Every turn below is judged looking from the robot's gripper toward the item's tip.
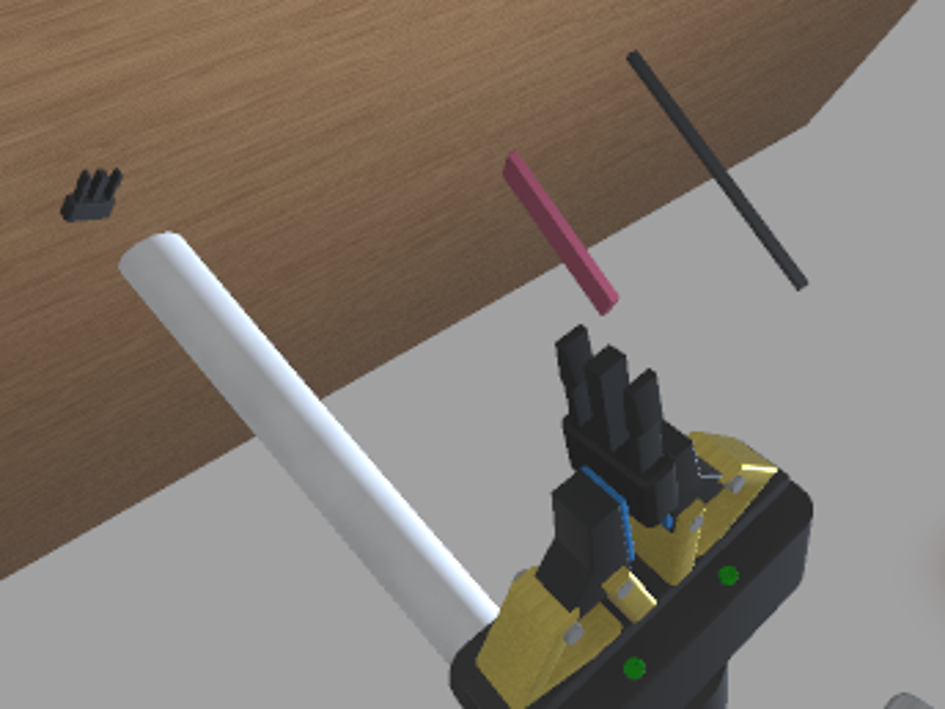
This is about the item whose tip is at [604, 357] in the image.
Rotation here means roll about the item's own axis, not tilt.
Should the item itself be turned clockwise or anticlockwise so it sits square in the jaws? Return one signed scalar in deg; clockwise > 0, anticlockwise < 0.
-3.0
